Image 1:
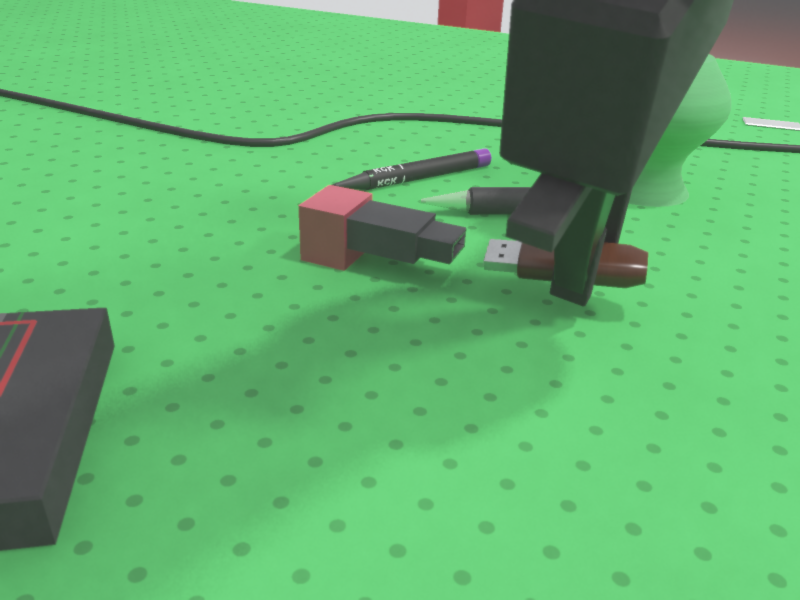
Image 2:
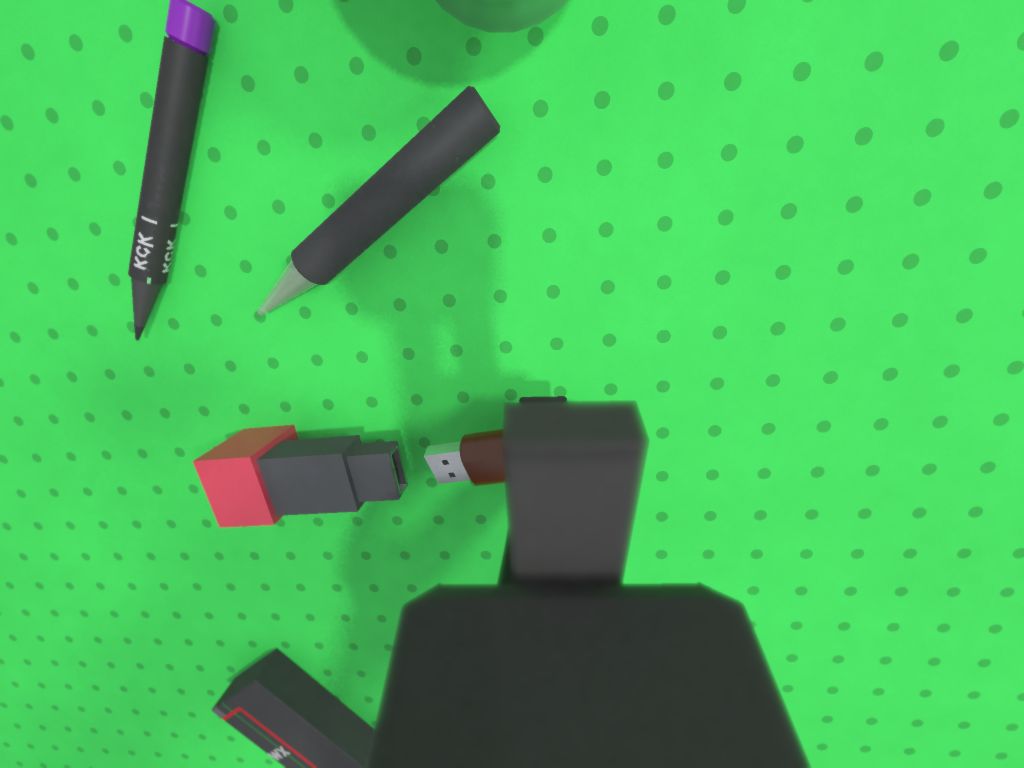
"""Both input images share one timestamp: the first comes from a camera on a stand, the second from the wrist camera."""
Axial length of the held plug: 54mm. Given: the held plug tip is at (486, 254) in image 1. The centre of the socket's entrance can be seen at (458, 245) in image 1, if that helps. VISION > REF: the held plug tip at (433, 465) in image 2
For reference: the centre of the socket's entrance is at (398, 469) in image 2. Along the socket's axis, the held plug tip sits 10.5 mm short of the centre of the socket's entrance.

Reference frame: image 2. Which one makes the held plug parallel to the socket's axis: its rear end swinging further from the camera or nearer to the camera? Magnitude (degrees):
Further, 7.5°
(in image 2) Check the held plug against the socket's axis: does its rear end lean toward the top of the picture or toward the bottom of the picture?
Up
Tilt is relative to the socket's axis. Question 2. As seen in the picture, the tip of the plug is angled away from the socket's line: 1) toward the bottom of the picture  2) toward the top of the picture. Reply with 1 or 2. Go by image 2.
1
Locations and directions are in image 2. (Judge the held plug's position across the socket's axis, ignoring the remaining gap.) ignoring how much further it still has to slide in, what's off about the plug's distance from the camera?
it's too far
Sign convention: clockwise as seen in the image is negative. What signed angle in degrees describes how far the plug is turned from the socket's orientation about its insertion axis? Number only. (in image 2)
16.3
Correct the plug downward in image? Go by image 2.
Yes
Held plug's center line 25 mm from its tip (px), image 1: (558, 260)
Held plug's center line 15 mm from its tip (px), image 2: (479, 459)
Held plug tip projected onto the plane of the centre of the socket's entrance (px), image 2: (399, 467)
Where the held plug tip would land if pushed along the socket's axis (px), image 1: (458, 248)
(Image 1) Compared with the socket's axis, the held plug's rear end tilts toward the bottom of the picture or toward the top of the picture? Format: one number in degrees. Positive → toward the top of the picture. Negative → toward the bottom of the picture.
7.4
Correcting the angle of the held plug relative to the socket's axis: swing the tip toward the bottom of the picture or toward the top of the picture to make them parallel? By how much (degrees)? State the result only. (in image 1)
Up, 7.4°
